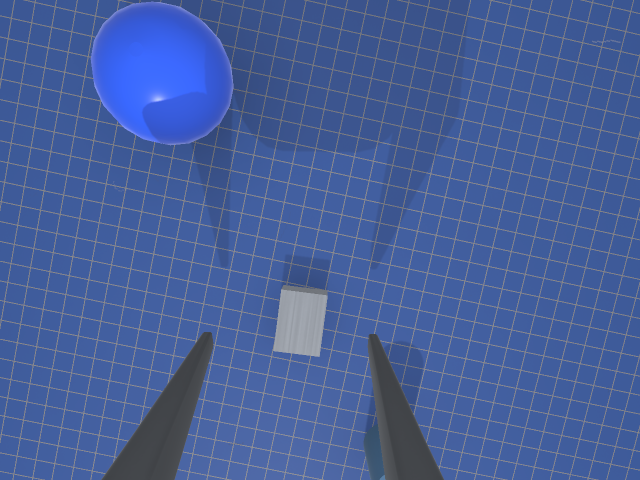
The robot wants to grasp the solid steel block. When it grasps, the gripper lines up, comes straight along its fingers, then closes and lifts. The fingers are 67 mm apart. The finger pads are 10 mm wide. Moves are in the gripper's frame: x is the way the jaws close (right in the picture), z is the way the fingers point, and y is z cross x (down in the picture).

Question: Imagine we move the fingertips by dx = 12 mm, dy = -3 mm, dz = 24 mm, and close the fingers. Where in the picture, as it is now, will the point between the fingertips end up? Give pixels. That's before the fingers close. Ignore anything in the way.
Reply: (317, 300)

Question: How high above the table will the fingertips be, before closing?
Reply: 7 mm

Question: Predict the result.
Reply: It's held firmly, and lifts cleanly.

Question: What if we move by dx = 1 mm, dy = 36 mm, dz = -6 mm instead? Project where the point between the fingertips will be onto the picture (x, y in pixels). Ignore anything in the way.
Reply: (292, 406)

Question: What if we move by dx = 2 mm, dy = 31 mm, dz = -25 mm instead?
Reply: (293, 438)
